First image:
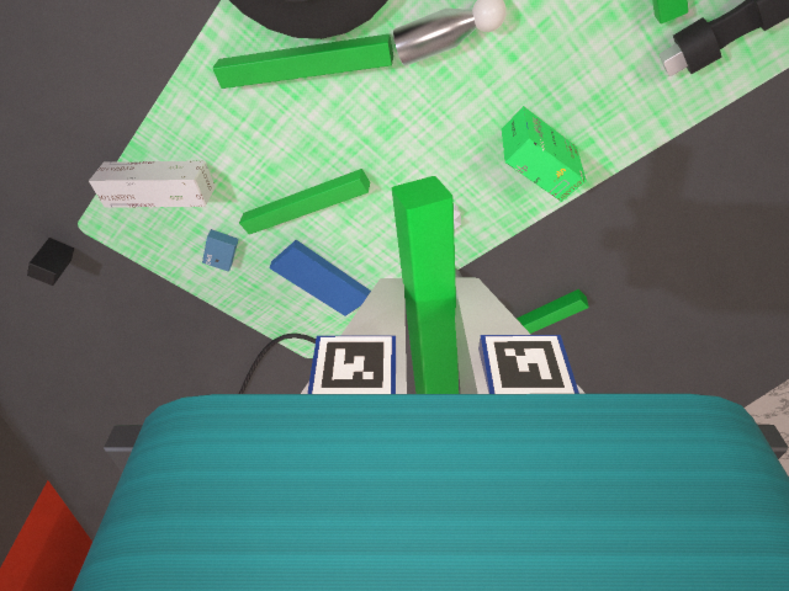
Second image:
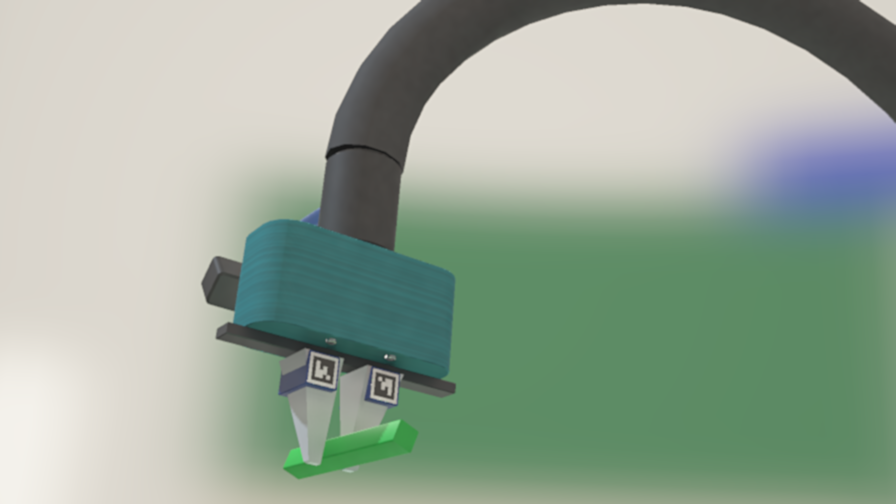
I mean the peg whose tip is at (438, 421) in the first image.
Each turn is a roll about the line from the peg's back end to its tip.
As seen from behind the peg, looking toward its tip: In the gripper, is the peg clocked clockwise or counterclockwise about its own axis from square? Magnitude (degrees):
Counterclockwise, 19°
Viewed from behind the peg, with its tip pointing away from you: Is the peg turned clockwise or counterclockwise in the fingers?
Counterclockwise
